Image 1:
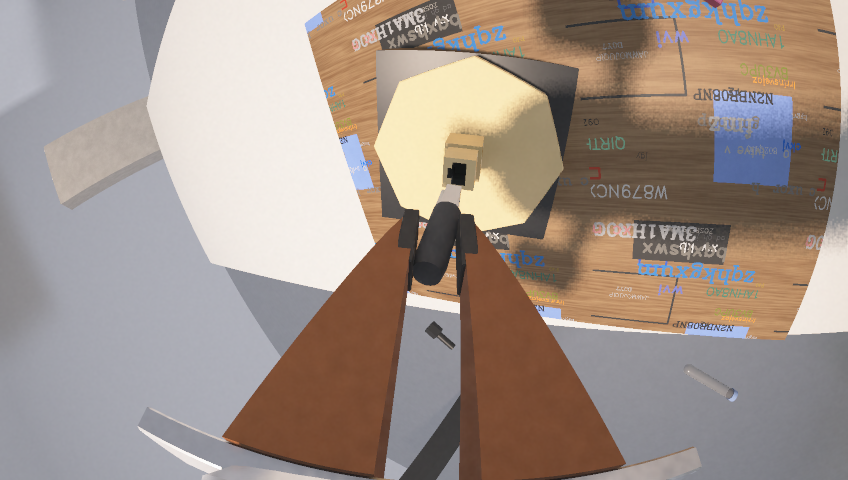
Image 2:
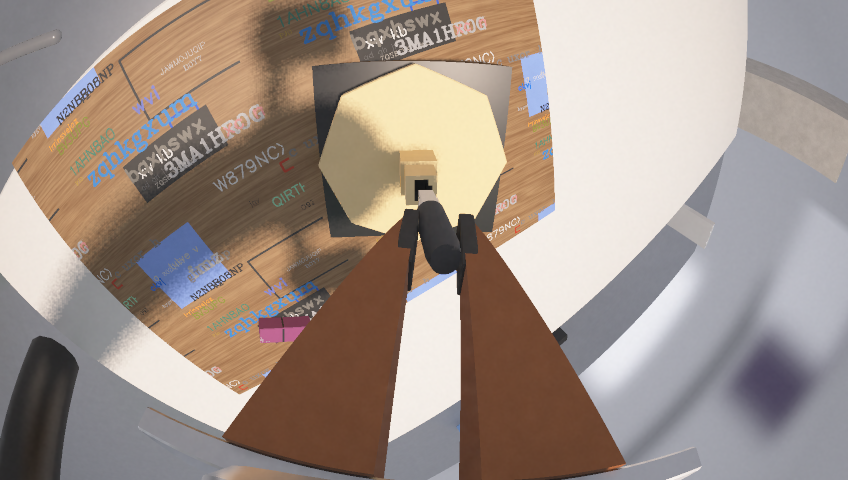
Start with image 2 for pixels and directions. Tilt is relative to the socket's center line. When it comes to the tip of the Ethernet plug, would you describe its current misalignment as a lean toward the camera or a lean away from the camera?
Away

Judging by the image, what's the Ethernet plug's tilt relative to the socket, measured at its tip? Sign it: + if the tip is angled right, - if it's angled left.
-2.8°

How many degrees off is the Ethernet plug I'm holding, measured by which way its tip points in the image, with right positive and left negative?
-2.8°

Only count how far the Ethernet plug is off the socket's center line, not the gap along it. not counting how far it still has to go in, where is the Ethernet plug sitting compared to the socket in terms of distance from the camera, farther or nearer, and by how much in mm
nearer, 3 mm

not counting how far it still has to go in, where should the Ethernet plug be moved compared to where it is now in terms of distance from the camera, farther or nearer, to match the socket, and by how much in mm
farther, 3 mm

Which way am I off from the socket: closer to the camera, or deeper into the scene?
Closer to the camera.
